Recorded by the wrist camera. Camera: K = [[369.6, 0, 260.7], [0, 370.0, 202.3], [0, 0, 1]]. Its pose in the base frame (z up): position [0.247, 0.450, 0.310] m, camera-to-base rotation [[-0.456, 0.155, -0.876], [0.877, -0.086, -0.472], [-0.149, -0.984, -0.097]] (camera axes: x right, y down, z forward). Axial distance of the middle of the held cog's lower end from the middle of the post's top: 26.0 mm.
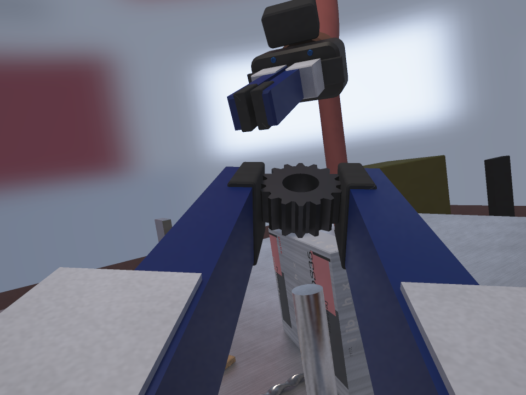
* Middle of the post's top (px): (307, 289)
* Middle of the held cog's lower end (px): (300, 212)
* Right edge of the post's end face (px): (322, 287)
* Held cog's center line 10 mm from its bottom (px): (300, 187)
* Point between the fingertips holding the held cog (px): (300, 198)
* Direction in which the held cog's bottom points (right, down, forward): [0.04, 0.83, 0.55]
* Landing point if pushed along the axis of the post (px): (310, 288)

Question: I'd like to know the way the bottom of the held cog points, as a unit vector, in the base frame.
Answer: [-0.37, -0.30, -0.88]

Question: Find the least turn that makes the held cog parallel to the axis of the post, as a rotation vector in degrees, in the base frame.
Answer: [18, -22, 0]

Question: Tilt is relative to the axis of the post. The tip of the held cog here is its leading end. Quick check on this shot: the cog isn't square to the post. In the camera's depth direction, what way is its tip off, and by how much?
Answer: Away from the camera, 28°

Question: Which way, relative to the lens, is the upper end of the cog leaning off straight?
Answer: Toward the lens

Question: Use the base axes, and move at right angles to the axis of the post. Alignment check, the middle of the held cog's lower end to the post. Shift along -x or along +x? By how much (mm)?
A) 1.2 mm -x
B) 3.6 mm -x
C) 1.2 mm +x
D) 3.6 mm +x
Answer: C

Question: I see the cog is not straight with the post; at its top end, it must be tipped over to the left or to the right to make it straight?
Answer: It must be tipped to the left.

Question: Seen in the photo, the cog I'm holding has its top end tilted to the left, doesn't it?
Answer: No
